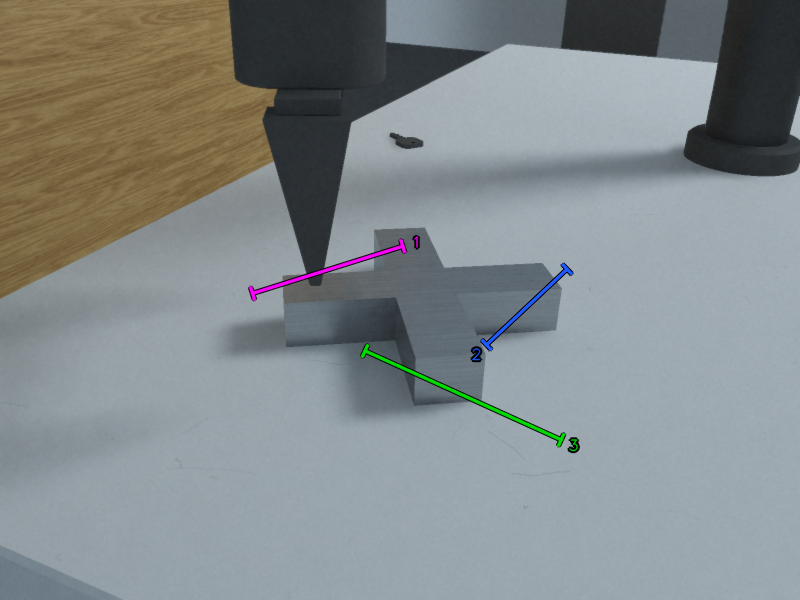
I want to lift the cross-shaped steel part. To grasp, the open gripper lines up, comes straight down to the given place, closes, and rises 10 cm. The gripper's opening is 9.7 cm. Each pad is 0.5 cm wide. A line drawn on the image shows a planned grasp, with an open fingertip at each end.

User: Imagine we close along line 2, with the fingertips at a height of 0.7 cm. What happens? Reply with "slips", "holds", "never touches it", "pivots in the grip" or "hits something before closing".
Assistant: slips
